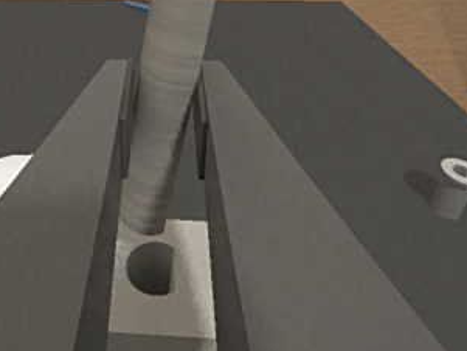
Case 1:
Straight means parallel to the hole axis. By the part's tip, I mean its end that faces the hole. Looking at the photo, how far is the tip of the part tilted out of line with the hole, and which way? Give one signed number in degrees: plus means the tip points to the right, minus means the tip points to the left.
-5.1°

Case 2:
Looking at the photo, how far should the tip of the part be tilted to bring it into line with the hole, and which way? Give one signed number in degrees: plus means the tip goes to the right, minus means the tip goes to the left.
5.1°

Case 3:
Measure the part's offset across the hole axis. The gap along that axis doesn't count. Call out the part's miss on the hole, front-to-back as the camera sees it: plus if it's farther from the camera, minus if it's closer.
+1 mm

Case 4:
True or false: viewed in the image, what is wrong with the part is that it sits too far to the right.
False

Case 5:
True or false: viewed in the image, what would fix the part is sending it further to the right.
True

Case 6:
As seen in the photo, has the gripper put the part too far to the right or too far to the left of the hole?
It has put it too far to the left.
